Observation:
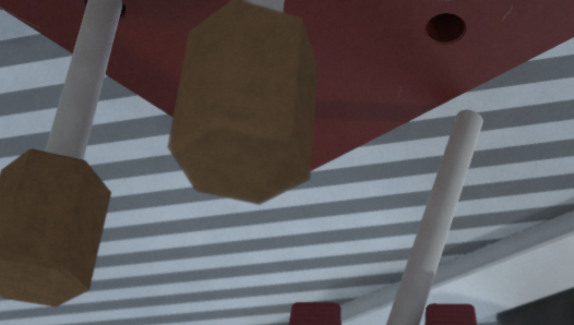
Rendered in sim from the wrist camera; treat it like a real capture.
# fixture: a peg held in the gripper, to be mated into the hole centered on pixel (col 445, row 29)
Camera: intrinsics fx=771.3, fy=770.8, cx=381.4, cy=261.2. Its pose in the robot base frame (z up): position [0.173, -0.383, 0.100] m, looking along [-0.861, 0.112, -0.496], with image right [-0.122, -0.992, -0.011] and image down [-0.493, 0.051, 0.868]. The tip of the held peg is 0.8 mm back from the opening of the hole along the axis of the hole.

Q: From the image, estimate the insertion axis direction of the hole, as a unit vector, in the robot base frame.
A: [0.00, 0.00, -1.00]
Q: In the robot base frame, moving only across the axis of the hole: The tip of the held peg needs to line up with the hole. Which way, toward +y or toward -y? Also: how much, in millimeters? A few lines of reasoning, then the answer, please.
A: Move to the right ≈ -2.9 mm, along [0.00, -1.00, 0.00]
Move further from the camera ≈ -18.6 mm, along [-1.00, 0.00, 0.00]
y: -2.9 × -1.0 + -18.6 × 0.0 = 2.9 mm
Answer: 2.9 mm +y
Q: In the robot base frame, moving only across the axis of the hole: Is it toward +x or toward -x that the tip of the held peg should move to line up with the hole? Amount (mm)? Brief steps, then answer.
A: Move to the right ≈ -2.9 mm, along [0.00, -1.00, 0.00]
Move further from the camera ≈ -18.6 mm, along [-1.00, 0.00, 0.00]
x: -2.9 × 0.0 + -18.6 × -1.0 = 18.6 mm
Answer: 18.6 mm +x
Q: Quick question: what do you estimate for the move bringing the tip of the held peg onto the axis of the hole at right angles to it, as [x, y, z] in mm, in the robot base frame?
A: [18.6, 2.9, 0.0]
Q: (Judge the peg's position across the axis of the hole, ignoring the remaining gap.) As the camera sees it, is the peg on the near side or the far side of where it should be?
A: the far side
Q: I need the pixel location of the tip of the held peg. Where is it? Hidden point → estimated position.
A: [469, 119]
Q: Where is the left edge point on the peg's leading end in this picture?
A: [456, 117]
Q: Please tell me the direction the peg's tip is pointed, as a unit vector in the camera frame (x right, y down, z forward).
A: [0.30, -0.83, 0.47]
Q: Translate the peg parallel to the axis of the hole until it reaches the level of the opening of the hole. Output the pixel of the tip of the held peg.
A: [469, 115]
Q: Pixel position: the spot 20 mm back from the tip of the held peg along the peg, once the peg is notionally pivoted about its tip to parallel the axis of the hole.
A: [475, 225]
